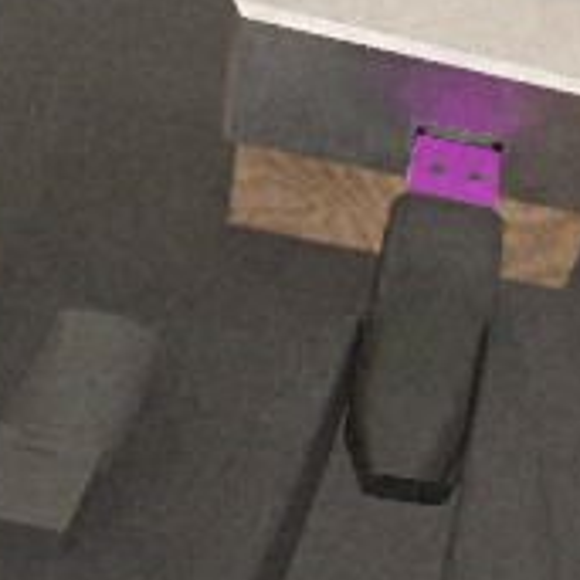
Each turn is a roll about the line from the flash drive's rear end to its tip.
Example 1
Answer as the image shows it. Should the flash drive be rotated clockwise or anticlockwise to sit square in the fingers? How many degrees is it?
20.3 degrees anticlockwise

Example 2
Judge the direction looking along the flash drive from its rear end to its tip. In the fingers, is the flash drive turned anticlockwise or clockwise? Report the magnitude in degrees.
20.3 degrees clockwise
